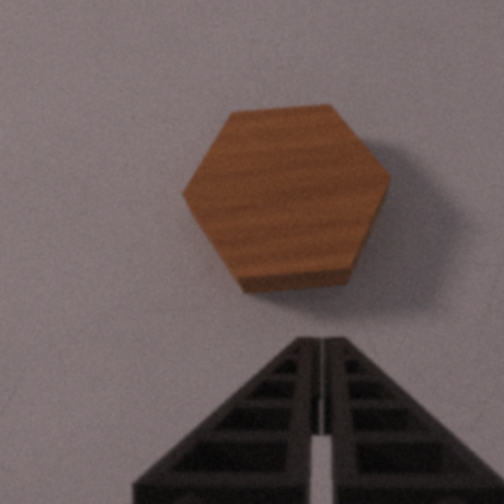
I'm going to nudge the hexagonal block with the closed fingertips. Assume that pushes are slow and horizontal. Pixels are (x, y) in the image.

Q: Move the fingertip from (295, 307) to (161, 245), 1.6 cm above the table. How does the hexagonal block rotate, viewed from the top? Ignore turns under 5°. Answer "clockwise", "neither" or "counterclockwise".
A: clockwise

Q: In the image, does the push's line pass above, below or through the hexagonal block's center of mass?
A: Below it

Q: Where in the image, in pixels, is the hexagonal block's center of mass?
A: (288, 196)
